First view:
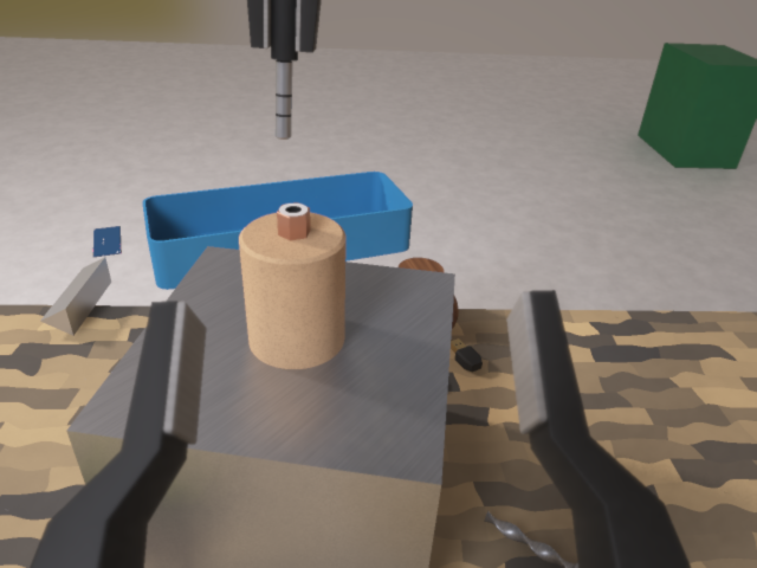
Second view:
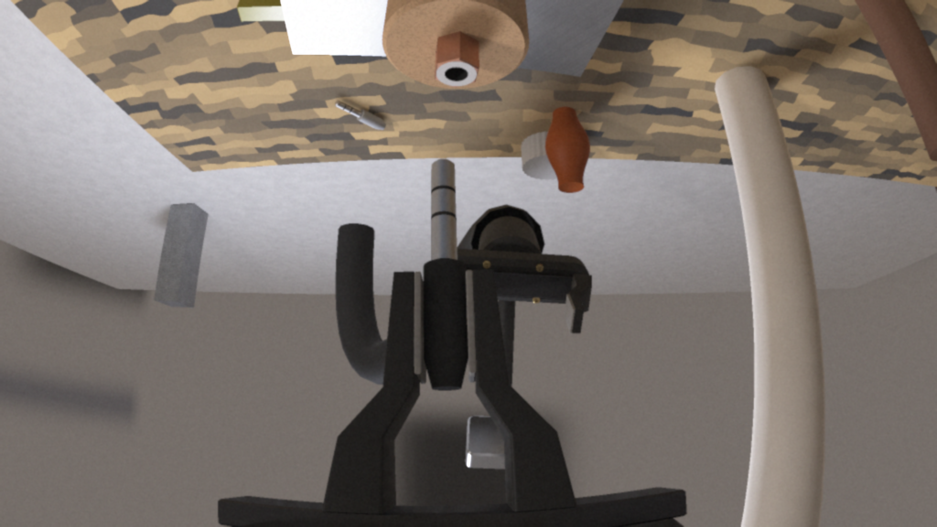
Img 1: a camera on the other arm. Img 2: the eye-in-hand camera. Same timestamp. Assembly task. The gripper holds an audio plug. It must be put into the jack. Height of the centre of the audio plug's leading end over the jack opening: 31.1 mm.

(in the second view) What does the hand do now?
Tilt the audio plug's back end 2° left and 7° farther from the camera, pivoting on its tip. Shift the audio plug 3.1 mm right. Then push it straight in.
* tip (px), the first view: (283, 138)
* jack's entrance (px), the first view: (293, 209)
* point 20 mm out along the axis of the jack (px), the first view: (291, 165)
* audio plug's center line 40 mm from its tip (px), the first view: (284, 30)
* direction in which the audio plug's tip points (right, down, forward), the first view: [-0.08, 0.89, 0.45]
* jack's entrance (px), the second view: (456, 74)
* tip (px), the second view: (443, 163)
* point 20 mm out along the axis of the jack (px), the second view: (455, 129)
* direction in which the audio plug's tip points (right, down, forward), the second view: [-0.03, -0.92, 0.39]
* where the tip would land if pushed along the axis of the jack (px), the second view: (446, 72)
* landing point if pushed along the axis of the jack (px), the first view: (286, 208)
